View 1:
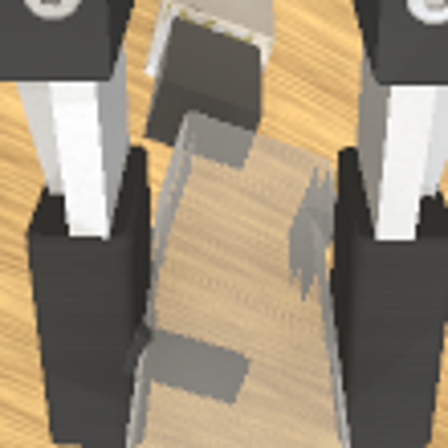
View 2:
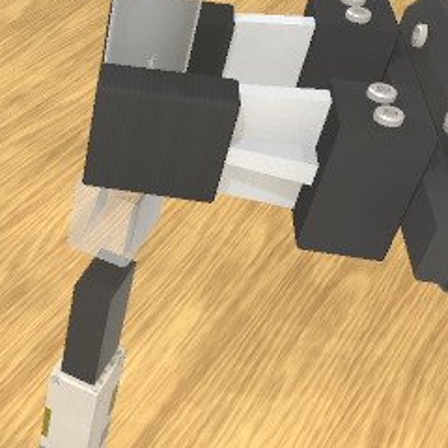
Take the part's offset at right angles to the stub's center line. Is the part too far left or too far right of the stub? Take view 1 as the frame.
right
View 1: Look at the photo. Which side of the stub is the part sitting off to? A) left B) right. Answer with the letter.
B
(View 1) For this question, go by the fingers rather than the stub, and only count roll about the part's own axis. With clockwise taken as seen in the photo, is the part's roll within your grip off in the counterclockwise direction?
No
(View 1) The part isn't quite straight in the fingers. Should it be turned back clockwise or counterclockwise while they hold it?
It should be turned back counterclockwise, 19 degrees.
